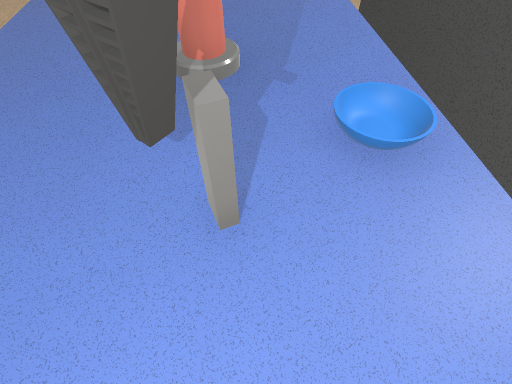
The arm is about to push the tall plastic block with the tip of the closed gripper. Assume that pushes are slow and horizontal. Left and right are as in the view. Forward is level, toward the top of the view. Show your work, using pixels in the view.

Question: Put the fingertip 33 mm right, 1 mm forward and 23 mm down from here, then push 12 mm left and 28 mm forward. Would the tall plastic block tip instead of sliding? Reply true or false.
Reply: Center of mass: [216, 163]
Path: [229, 166] to [211, 132]
The push is 84 mm up, and the edge of the base is 15 mm past the center of mass.
Tipping takes table friction over about 0.2, and most tables have more.
Answer: true
